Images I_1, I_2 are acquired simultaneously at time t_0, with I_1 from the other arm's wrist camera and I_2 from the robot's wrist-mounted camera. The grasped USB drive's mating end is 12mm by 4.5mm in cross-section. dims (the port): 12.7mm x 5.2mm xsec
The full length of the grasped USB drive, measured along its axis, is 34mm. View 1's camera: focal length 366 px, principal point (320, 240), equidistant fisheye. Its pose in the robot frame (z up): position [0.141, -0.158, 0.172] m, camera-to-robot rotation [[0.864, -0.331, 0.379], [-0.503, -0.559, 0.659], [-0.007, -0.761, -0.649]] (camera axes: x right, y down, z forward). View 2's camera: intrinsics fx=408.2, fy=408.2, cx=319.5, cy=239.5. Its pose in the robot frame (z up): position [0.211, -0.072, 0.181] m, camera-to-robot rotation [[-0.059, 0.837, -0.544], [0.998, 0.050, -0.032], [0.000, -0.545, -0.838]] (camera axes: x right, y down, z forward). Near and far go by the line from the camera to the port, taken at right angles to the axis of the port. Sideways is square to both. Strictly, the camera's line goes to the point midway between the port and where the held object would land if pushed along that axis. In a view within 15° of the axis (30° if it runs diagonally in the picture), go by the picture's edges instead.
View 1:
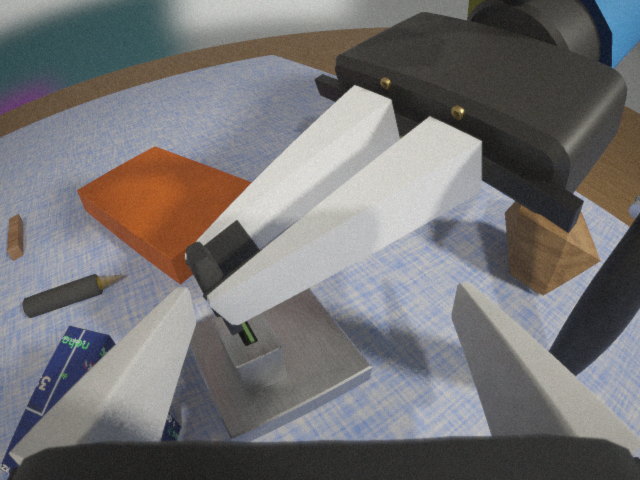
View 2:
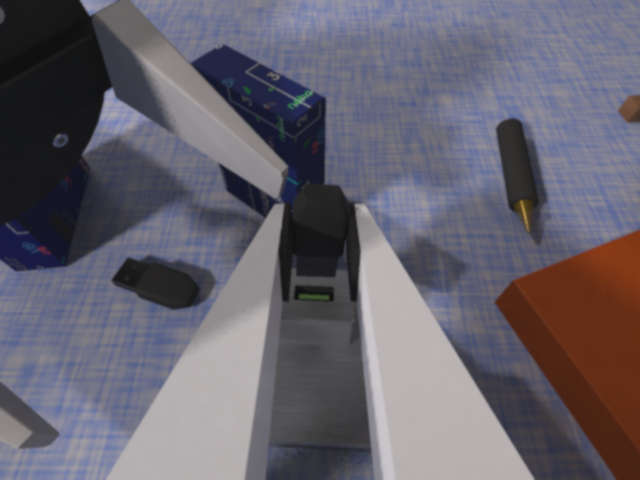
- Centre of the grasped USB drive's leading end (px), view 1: (231, 321)
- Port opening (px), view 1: (245, 331)
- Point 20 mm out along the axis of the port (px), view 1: (235, 295)
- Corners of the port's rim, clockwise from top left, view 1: (232, 321), (244, 316), (258, 341), (245, 346)
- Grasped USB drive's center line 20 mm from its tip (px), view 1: (212, 283)
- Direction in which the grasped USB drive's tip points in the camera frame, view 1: [0.13, 0.74, 0.65]
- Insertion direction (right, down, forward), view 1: [0.01, 0.76, 0.65]
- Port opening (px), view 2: (314, 293)
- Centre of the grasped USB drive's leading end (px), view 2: (315, 271)
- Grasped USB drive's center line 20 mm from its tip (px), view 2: (319, 228)
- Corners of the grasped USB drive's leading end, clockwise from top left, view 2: (296, 264), (335, 266), (335, 278), (296, 276)
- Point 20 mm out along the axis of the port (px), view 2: (313, 261)
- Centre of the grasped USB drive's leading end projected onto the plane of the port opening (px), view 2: (316, 282)
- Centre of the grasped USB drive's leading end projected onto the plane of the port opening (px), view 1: (235, 334)
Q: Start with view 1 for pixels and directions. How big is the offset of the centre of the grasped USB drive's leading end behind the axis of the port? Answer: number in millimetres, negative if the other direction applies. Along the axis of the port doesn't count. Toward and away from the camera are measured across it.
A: -0.2
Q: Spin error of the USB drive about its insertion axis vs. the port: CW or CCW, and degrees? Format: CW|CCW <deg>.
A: CCW 3
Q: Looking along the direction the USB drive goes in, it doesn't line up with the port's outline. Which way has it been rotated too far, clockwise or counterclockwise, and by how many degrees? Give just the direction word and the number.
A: counterclockwise 3
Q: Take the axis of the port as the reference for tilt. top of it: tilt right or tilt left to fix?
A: right
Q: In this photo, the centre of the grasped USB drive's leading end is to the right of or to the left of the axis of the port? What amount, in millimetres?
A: 3.7 mm left
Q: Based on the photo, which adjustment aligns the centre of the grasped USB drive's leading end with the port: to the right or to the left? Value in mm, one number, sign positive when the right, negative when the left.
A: 3.7
